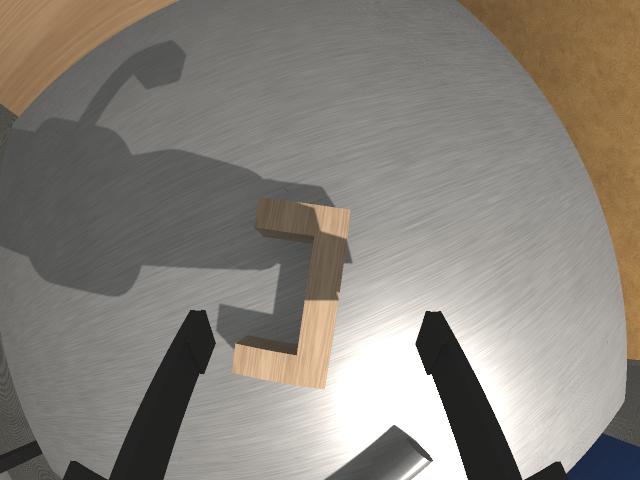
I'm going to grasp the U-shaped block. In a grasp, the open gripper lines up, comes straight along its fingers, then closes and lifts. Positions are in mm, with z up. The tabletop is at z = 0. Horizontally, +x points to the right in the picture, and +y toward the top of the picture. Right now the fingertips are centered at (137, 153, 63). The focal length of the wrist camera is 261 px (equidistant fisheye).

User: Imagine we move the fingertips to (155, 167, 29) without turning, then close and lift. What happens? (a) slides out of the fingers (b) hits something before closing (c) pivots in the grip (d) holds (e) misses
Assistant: d

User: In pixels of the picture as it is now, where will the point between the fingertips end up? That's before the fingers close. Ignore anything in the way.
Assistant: (347, 297)

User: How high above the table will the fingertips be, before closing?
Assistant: 29 mm
